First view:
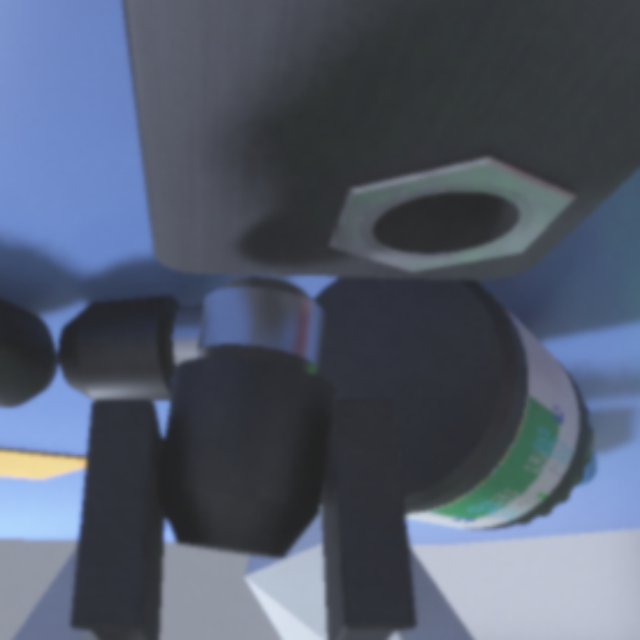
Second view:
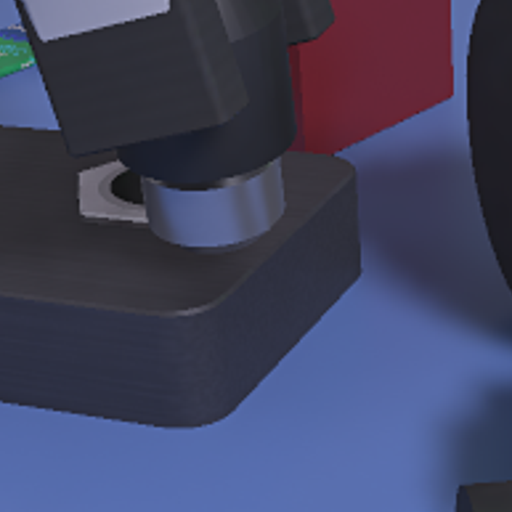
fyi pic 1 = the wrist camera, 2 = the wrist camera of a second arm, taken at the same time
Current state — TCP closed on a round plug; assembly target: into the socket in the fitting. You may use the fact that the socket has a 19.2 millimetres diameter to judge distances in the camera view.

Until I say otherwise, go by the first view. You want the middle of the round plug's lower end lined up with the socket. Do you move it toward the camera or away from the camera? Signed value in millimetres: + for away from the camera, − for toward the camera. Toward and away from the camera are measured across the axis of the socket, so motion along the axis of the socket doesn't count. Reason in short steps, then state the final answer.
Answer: The first view: tip at (267, 293), socket at (444, 225)
The second view: tip at (218, 228), socket at (174, 182)
Let g be the gap along the axis, d the offset away from the first view's camera, and s the offset to the right in the first view
s ≈ -25.3 mm
In the first view it looks 7.1 mm out along the axis: 0.91 g + 0.42 d + 0.05 s = 7.1
In the second view it looks 5.3 mm across the axis (right is positive): 0.96 d + 0.27 s = 5.3
Solving: g = 3.4 mm, d = 12.6 mm
Answer: -12.6

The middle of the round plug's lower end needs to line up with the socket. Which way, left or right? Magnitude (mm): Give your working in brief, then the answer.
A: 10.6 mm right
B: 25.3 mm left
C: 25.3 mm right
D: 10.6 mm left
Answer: Tip at (267, 293), socket at (444, 225)
Gap along the axis ≈ 3.5 mm
Pushed straight in, it lands at (267, 271)
Its miss has a component of 177.7 px left
Scale that way ≈ 7.02 px/mm
Offset = 177.7 / 7.02 = 25.3 mm
Answer: C

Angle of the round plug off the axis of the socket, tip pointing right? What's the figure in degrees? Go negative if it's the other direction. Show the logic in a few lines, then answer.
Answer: Tip at (267, 293)
30 mm back along its center line: (239, 486)
If it were straight, that would be at (268, 488)
The difference has a component of 28.9 px left
At about 6.79 px/mm, that's 28.9 / 6.79 = 4.3 mm
Its tail end leans asin(4.3 / 30) = 8° that way, so its tip points right
Answer: +8

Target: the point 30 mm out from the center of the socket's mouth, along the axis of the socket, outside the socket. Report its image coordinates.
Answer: (456, 445)

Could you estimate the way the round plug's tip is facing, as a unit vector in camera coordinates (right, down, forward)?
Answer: [0.14, -0.97, 0.18]

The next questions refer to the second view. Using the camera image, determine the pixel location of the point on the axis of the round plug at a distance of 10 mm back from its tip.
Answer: (209, 164)

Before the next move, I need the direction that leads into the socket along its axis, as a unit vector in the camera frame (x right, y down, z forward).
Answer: [0.10, 0.93, 0.36]

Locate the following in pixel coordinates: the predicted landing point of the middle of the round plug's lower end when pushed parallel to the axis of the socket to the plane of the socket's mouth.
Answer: (219, 252)
